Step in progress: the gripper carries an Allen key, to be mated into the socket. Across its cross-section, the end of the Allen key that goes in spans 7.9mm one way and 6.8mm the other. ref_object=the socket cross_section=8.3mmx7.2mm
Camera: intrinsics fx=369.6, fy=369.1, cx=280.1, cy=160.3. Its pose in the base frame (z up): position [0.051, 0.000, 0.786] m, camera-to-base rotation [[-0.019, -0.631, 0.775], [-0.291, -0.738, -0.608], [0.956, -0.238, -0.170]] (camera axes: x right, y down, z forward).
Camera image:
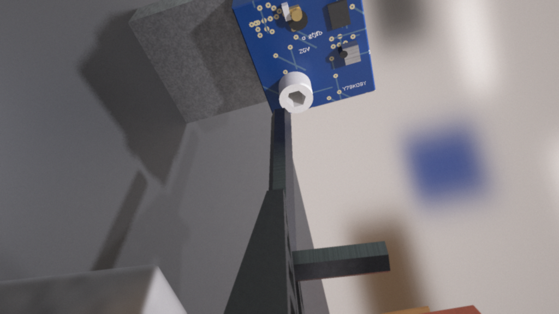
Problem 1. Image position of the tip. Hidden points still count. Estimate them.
(281, 115)
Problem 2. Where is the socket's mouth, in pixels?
(296, 99)
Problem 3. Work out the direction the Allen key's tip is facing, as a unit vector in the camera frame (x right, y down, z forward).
[0.00, -0.61, 0.79]
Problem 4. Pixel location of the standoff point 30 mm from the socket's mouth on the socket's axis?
(301, 144)
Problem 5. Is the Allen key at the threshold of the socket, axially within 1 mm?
No
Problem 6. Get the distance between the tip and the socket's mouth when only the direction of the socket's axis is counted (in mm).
8.8
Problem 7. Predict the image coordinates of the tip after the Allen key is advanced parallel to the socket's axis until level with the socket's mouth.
(280, 103)
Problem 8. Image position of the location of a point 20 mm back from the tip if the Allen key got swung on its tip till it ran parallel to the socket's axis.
(282, 146)
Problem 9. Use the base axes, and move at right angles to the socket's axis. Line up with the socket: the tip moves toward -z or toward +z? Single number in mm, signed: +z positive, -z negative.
+6.8
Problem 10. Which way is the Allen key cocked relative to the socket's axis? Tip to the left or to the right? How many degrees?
1° right
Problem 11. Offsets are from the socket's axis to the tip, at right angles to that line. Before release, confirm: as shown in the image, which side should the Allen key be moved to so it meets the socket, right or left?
Right
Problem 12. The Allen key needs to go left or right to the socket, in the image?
Right
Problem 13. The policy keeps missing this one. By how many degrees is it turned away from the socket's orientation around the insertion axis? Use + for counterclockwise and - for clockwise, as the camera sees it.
-7°
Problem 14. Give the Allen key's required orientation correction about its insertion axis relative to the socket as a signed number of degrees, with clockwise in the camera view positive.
-7°
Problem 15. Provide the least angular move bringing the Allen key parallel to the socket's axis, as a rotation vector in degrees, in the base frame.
[0, 1, 4]
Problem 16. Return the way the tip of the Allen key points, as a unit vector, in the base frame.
[1.00, -0.03, 0.01]
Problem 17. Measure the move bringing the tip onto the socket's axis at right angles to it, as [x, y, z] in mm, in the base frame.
[0.0, -0.2, 6.8]
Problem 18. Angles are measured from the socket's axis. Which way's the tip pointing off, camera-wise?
Away from the camera.
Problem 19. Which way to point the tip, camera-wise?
Toward the camera.
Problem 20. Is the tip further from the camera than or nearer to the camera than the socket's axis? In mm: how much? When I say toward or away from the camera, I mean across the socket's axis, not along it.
1.2 mm further
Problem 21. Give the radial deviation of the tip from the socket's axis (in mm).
6.8
